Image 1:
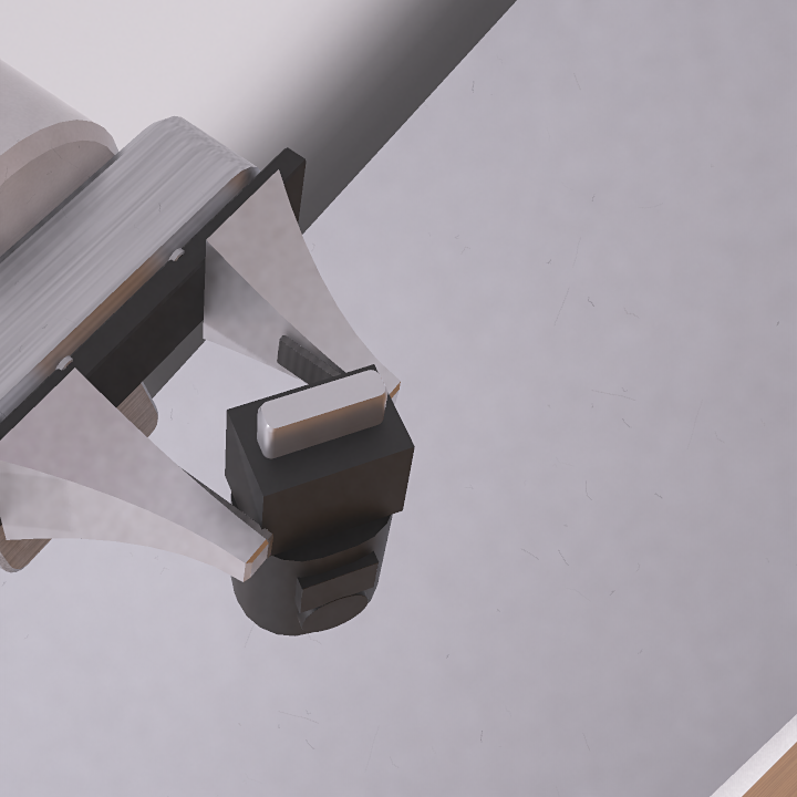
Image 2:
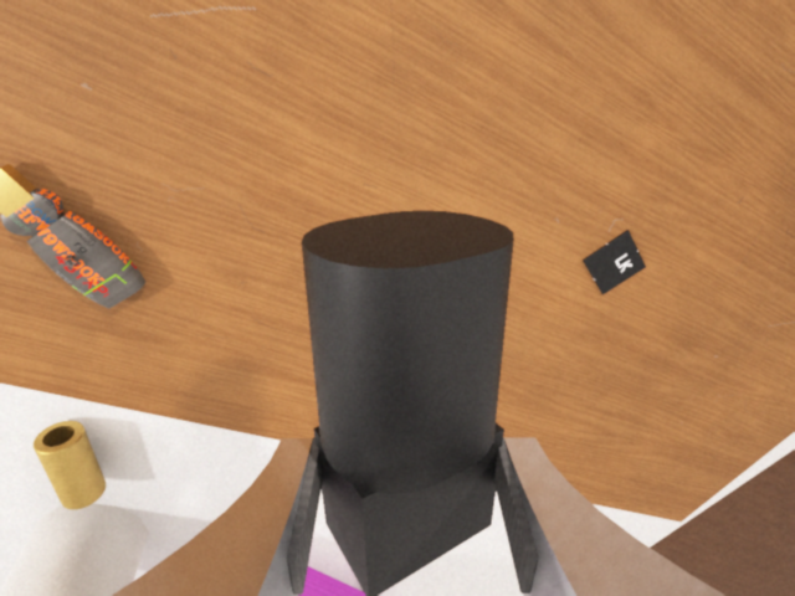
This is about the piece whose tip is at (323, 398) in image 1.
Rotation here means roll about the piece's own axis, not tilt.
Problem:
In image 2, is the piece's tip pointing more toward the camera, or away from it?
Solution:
away
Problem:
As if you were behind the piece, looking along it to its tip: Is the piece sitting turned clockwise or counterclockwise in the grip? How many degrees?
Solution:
counterclockwise, 31.7°
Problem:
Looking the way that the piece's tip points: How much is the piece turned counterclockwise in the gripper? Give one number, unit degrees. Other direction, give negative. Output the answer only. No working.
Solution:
31.7
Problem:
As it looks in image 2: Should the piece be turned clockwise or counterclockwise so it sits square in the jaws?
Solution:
clockwise
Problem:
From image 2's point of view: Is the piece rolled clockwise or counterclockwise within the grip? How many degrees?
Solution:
counterclockwise, 31.7°
